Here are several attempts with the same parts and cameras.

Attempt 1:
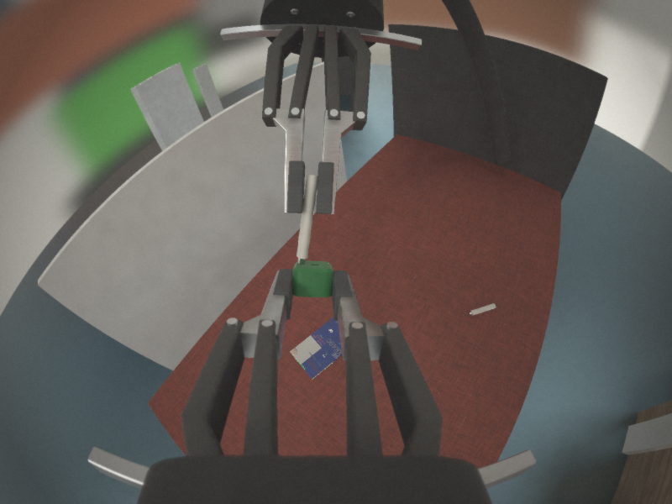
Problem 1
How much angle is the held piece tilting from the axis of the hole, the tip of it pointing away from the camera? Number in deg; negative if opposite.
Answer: 7.8
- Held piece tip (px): (301, 263)
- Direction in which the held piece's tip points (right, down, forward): [-0.15, 0.95, 0.29]
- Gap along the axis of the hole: 0 mm

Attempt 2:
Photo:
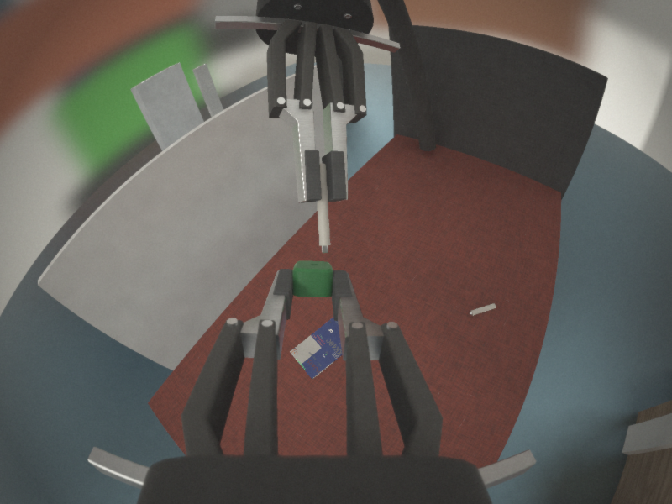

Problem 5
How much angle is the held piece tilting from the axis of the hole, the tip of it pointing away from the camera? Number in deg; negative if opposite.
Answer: -0.8
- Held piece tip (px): (325, 252)
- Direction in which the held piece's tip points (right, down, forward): [0.05, 0.99, 0.16]
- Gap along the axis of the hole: 8 mm

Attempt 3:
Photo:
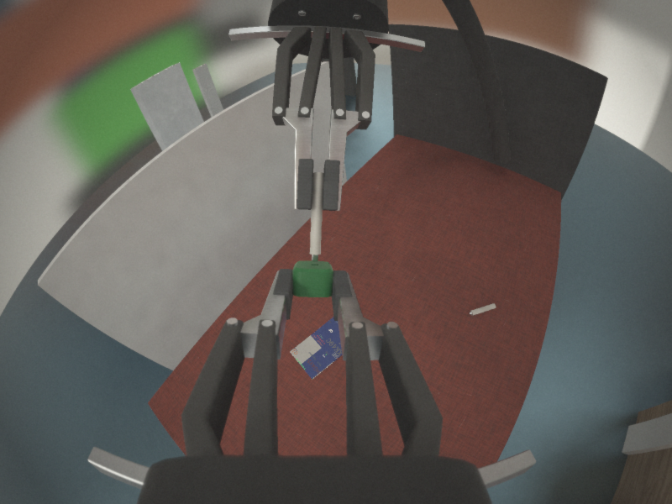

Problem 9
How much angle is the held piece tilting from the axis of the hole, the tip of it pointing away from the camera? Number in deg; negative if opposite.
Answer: 0.0
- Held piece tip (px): (314, 261)
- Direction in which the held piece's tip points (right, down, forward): [-0.05, 0.99, 0.16]
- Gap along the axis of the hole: 2 mm

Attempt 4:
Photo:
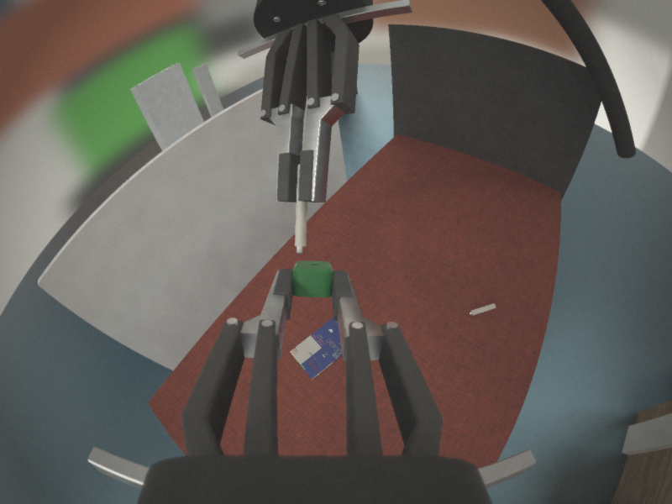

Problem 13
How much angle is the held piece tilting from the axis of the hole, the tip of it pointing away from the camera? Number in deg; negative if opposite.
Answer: 0.4
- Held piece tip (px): (300, 253)
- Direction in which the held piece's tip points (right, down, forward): [-0.04, 0.98, 0.17]
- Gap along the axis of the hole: 7 mm

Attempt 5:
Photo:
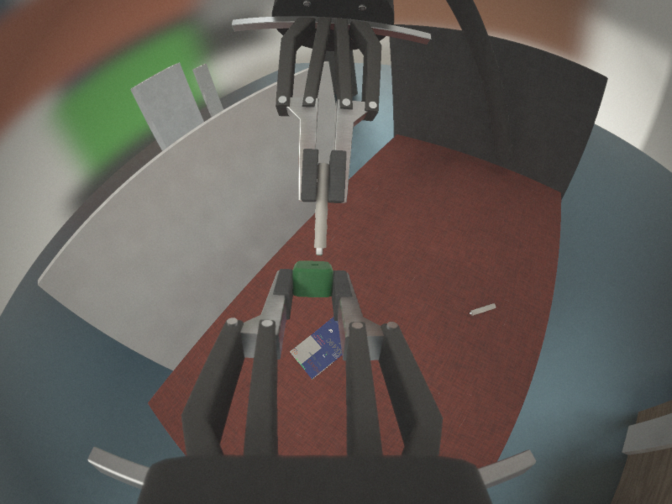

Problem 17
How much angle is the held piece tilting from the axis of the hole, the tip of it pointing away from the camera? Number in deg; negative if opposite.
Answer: 0.0
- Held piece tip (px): (319, 255)
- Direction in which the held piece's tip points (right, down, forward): [-0.05, 0.99, 0.16]
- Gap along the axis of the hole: 7 mm

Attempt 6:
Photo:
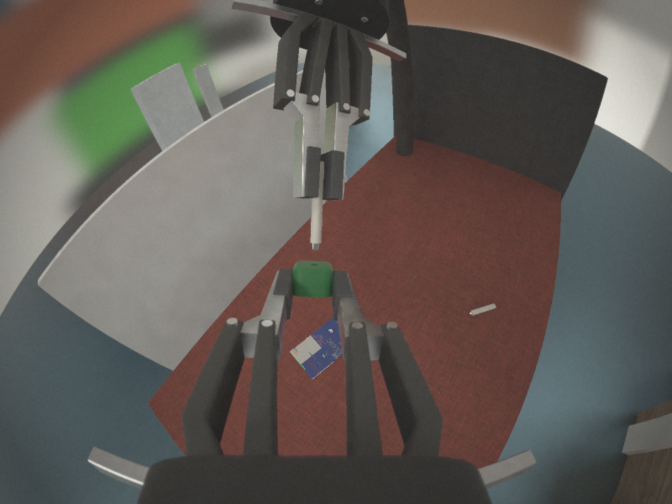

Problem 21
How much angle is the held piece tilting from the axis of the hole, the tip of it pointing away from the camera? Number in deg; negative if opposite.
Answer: -0.1
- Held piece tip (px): (315, 250)
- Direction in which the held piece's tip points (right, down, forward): [-0.04, 0.99, 0.16]
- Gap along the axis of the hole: 9 mm

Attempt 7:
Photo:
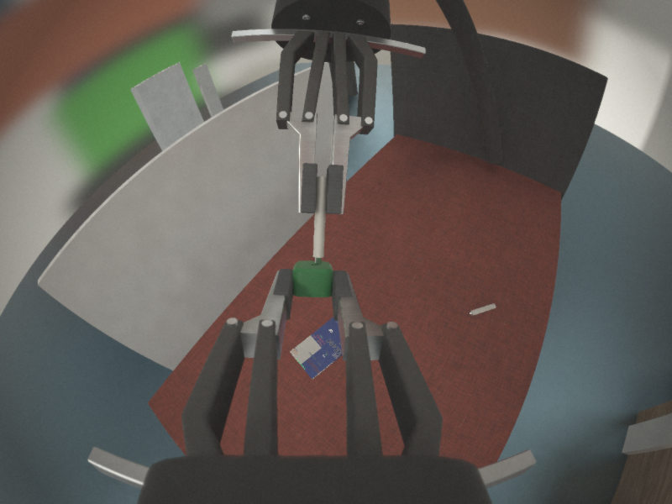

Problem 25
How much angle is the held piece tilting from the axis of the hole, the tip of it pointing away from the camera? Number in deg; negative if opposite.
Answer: 0.0
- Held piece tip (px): (318, 263)
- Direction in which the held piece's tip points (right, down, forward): [-0.05, 0.99, 0.16]
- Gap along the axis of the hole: 0 mm

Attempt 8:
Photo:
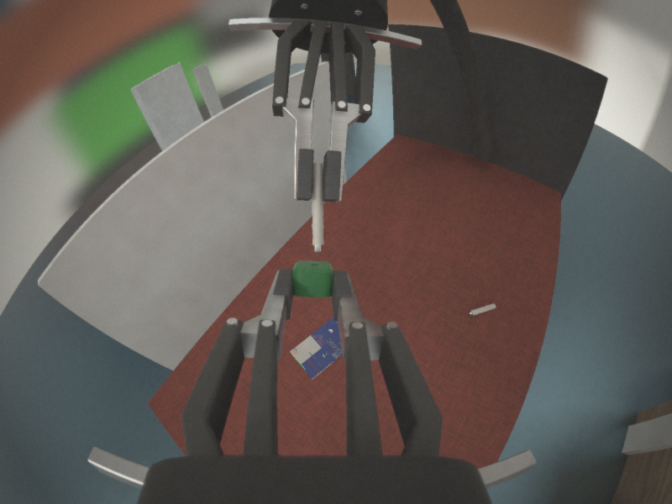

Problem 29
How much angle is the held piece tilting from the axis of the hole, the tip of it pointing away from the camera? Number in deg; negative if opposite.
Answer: -0.5
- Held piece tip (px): (318, 252)
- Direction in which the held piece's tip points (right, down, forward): [0.01, 0.99, 0.16]
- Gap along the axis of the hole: 8 mm
